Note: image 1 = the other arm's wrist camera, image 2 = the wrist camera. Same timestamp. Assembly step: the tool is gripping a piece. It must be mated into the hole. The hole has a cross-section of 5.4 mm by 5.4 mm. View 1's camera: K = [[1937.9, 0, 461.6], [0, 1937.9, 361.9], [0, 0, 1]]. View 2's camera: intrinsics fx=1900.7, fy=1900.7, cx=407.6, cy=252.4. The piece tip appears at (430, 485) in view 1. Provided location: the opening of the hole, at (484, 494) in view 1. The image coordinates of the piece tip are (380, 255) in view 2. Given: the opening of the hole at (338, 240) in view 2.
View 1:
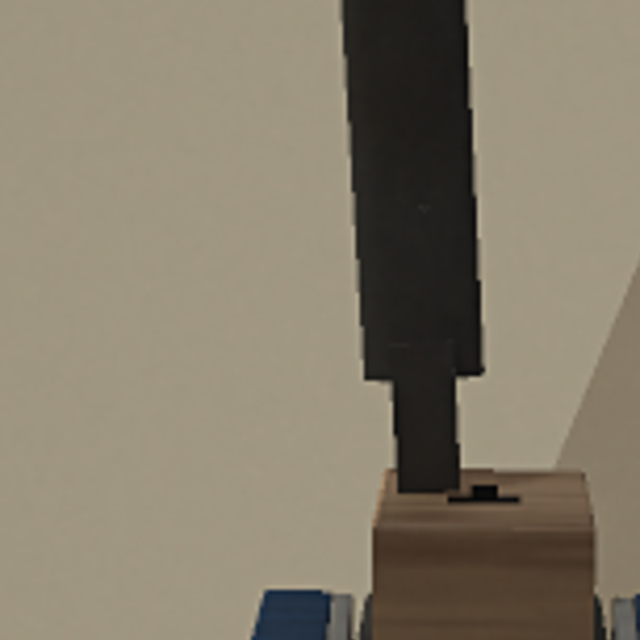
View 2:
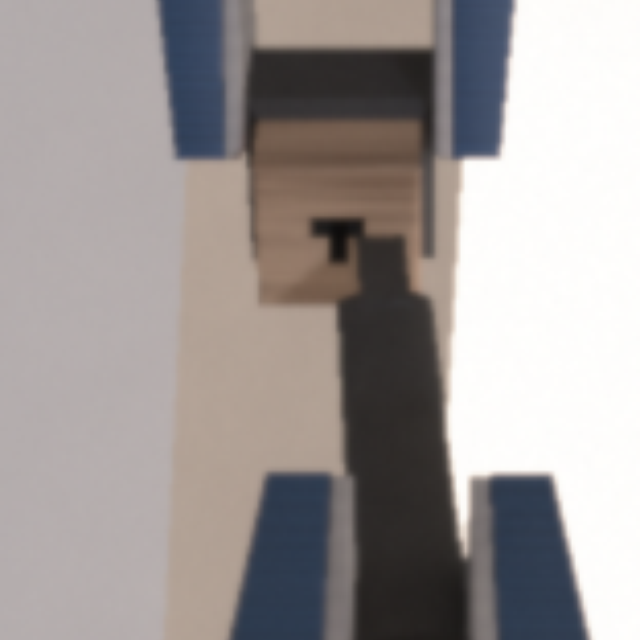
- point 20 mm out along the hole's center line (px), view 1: (486, 229)
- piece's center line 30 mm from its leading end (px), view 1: (408, 86)
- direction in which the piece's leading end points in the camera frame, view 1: [0.05, 0.98, 0.20]
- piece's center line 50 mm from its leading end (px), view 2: (411, 615)
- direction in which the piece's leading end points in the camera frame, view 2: [-0.06, -0.54, 0.84]
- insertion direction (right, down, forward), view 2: [0.00, -0.55, 0.84]
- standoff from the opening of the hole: 0.3 mm
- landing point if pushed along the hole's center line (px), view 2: (380, 253)
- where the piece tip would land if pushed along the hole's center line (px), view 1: (430, 489)
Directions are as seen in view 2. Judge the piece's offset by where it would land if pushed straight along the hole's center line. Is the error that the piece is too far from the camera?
Yes
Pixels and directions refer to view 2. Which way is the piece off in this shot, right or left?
It's off to the right.
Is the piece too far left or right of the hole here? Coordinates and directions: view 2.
right
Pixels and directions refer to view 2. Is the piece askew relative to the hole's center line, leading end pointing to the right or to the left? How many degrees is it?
left, 3 deg
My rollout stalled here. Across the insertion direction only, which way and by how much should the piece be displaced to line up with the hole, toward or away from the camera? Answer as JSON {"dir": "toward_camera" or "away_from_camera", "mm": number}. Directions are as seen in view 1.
{"dir": "toward_camera", "mm": 1.5}
